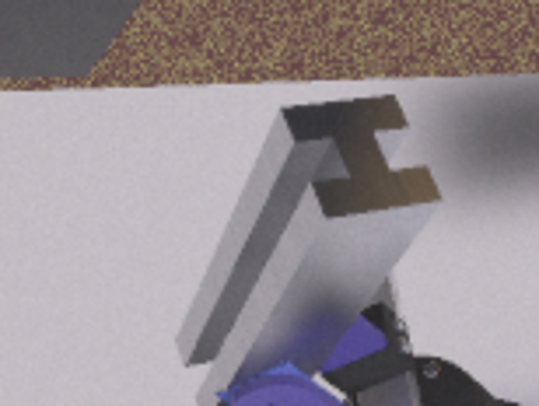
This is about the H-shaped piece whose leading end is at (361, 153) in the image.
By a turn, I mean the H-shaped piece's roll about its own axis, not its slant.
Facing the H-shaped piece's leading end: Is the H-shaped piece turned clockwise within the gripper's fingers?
No
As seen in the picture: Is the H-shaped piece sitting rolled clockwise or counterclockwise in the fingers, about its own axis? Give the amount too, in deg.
Counterclockwise, 16°
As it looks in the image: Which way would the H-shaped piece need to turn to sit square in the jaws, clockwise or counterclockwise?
Clockwise
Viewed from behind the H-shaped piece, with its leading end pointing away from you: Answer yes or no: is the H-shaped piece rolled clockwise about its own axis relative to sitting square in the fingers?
Yes
